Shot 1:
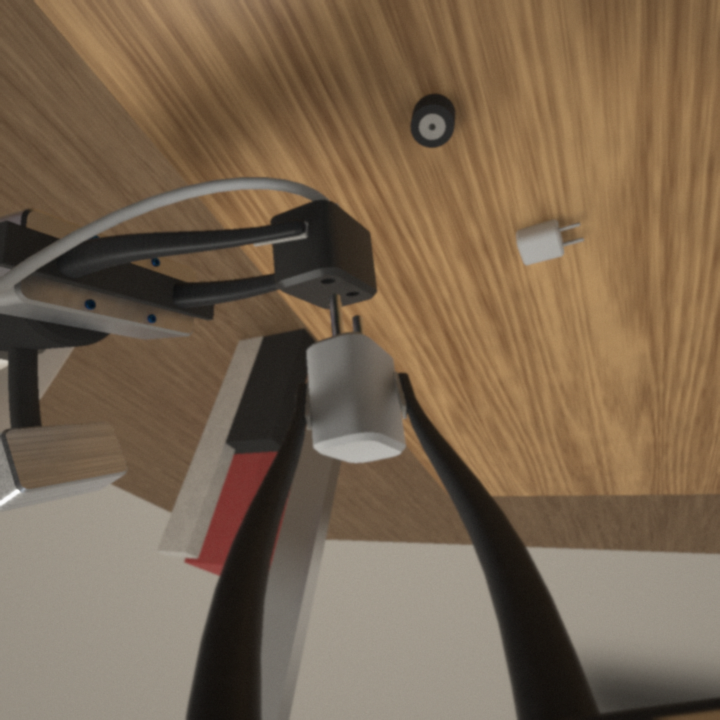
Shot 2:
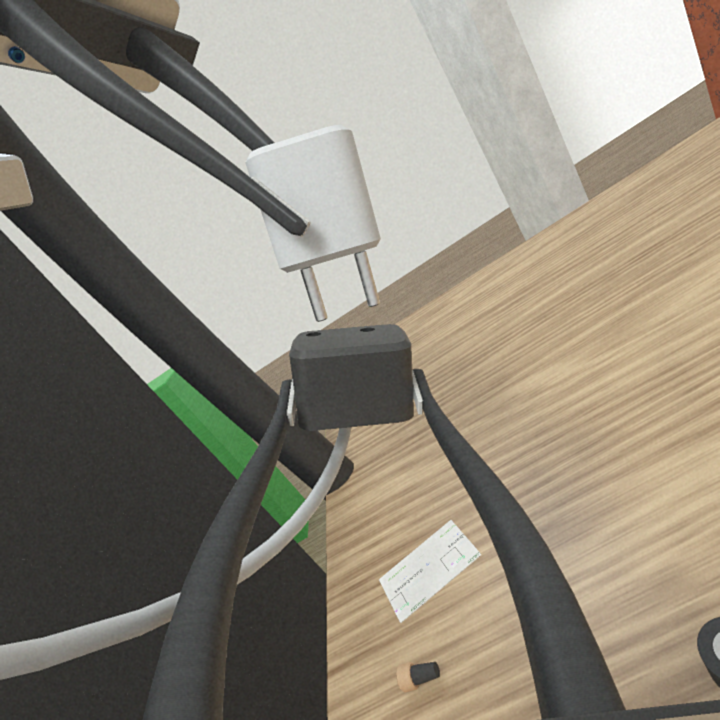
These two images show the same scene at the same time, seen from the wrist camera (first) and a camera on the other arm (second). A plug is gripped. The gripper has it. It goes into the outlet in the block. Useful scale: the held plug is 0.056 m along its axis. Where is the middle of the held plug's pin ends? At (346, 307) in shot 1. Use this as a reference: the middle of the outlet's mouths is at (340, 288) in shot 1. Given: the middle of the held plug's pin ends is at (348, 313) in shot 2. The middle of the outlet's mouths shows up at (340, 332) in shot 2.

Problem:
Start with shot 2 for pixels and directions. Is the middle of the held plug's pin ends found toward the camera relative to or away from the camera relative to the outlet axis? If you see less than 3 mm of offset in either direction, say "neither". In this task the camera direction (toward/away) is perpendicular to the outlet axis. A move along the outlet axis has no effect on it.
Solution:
neither

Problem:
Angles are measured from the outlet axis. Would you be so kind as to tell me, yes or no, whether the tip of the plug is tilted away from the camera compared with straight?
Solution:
No

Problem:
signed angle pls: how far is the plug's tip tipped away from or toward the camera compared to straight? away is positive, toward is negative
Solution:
-6°

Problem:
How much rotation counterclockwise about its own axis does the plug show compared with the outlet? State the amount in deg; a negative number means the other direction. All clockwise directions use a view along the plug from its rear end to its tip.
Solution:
-3

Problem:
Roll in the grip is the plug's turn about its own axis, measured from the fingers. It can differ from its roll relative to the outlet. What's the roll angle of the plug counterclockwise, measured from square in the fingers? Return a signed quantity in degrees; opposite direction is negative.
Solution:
24
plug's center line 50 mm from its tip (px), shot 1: (360, 434)
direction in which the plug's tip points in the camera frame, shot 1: [-0.11, -0.92, 0.38]
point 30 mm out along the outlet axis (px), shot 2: (332, 244)
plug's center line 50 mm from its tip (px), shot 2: (304, 164)
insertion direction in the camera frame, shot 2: [0.07, 0.94, 0.34]
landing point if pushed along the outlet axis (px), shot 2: (349, 331)
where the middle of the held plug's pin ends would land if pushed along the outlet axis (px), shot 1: (344, 290)
